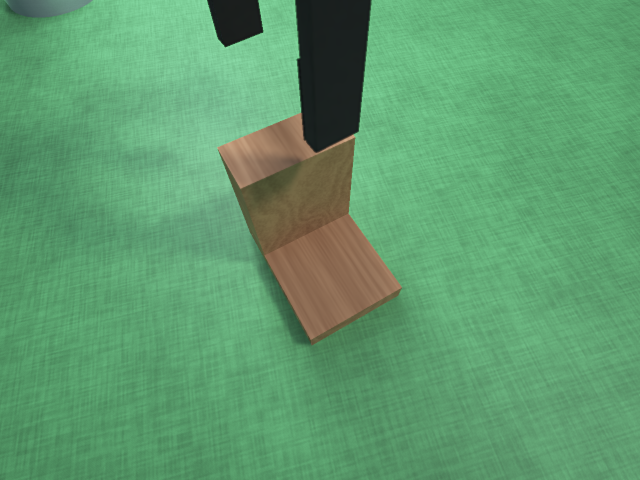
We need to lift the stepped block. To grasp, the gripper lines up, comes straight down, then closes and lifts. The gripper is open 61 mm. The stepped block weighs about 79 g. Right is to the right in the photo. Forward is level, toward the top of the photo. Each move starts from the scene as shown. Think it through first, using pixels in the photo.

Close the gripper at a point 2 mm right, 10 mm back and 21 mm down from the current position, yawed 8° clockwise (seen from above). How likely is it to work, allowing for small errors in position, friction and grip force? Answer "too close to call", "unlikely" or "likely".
Open fingertips: [265, 93] and [322, 191]
Their height above the table: 76 mm
Way in: clear.
Between the pads: nothing. They close 3 mm short of it.
Answer: unlikely

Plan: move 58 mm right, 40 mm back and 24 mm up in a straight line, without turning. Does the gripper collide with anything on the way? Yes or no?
Path of the gripper's tip: [281, 80] to [478, 98]
Height above the table: 96 mm to 120 mm
Nothing is in the way.
Answer: No

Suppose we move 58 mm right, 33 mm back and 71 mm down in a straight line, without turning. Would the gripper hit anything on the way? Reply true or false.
Path of the gripper's tip: [281, 80] to [407, 242]
Height above the table: 96 mm to 25 mm
After 43 mm, a finger hits the stepped block at [291, 116].
Answer: true

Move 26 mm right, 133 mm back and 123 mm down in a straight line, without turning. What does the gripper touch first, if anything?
Path of the gripper's tip: [281, 80] to [348, 466]
Height above the table: 96 mm to -27 mm
After 36 mm, a finger hits the stepped block at [243, 136].
Answer: The stepped block
